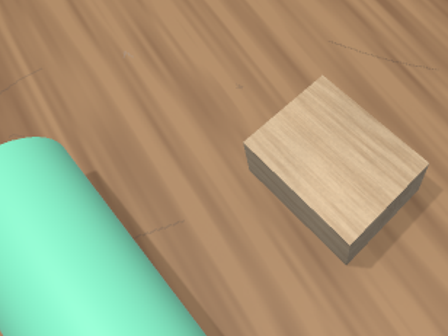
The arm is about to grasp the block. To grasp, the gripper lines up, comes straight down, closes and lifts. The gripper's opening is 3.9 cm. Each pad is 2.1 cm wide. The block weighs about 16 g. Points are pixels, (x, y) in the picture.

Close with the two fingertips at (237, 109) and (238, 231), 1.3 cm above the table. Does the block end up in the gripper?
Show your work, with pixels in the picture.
Way in: clear.
The fingers overlap it by 0.7 cm from their tips.
They only catch its edge, so the first finger pushes it aside.
Answer: No
